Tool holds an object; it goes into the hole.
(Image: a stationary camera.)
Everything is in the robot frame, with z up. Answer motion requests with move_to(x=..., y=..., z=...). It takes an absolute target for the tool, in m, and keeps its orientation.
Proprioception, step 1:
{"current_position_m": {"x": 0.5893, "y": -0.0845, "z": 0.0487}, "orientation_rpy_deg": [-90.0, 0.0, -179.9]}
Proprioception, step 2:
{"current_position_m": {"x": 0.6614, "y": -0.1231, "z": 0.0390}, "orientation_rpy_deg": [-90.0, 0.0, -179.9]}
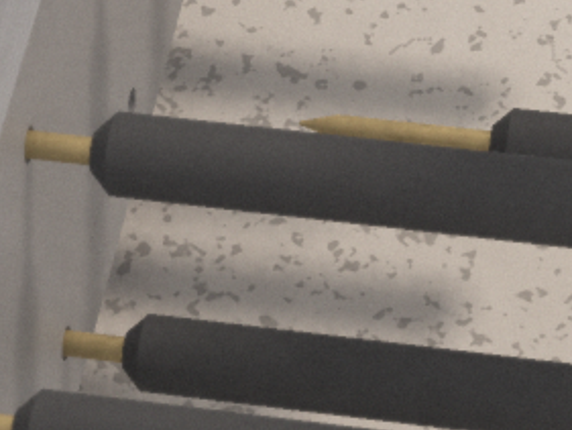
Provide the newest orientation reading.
[-90.0, 0.0, -179.9]
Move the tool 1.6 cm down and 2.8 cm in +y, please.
move_to(x=0.6614, y=-0.0951, z=0.0230)
